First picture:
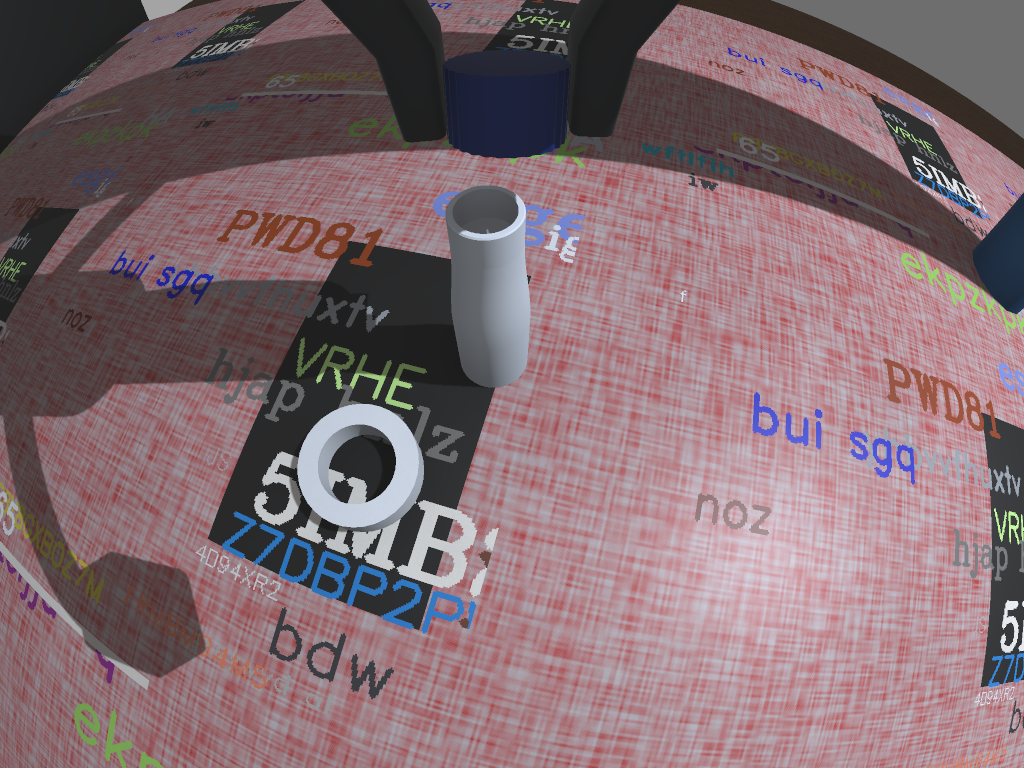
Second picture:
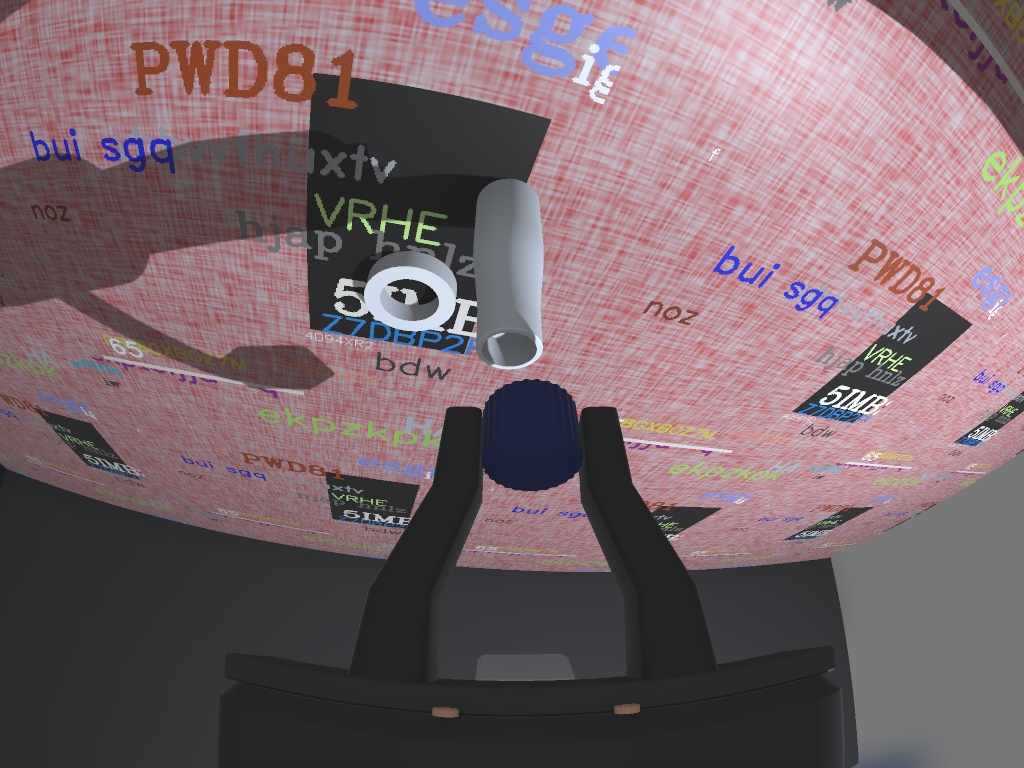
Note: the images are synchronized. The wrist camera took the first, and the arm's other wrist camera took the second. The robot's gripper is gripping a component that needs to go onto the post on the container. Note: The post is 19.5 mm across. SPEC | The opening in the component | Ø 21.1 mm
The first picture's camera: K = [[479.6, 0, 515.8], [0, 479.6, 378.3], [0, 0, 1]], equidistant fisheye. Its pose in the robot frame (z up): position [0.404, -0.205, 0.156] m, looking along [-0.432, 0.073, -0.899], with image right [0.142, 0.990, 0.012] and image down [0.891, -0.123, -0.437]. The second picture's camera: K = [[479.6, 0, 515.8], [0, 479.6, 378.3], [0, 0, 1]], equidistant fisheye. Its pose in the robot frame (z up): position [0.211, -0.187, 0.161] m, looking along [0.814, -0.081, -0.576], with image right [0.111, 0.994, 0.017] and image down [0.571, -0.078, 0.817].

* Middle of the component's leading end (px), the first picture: [506, 135]
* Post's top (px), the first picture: [485, 210]
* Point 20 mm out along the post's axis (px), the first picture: [482, 144]
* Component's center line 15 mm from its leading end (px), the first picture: [506, 67]
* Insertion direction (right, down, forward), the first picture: [-0.01, 0.44, 0.90]
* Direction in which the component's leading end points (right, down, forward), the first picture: [-0.01, 0.63, 0.77]
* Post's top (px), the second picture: [509, 350]
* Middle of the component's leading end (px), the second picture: [529, 413]
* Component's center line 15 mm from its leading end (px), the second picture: [532, 458]
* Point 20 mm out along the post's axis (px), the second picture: [510, 409]
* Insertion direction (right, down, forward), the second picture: [-0.02, -0.82, 0.58]
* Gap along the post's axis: 22 mm
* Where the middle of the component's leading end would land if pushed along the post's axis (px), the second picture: [527, 348]
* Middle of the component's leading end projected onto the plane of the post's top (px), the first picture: [507, 208]
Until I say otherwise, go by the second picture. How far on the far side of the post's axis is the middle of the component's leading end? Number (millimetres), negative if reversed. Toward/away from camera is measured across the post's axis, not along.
0
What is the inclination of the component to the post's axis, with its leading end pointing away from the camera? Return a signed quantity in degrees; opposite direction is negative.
13
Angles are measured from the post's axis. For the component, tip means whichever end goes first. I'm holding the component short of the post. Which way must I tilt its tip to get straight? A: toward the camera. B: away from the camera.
A
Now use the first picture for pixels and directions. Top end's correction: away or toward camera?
toward
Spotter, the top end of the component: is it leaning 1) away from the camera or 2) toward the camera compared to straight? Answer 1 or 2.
1
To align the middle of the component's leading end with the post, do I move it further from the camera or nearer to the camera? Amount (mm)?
0 mm
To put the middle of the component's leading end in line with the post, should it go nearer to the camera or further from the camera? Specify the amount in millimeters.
0 mm
